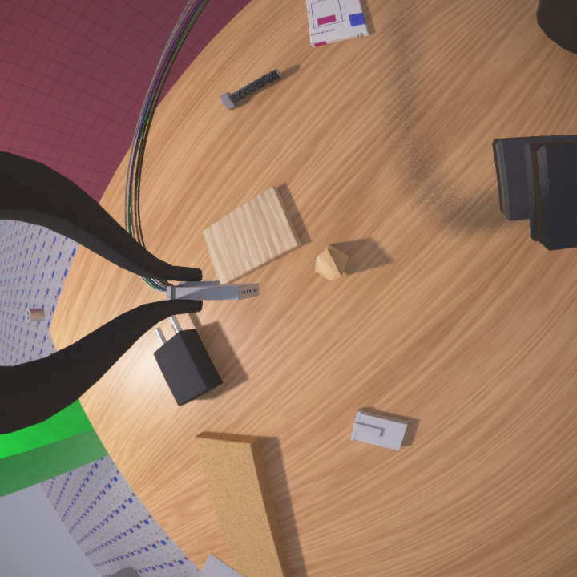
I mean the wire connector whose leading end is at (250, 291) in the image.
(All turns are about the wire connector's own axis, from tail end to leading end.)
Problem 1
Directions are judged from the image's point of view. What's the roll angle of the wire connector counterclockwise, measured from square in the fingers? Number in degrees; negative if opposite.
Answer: +4
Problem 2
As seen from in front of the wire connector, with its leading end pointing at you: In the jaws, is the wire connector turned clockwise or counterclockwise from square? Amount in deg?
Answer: 4 degrees counterclockwise
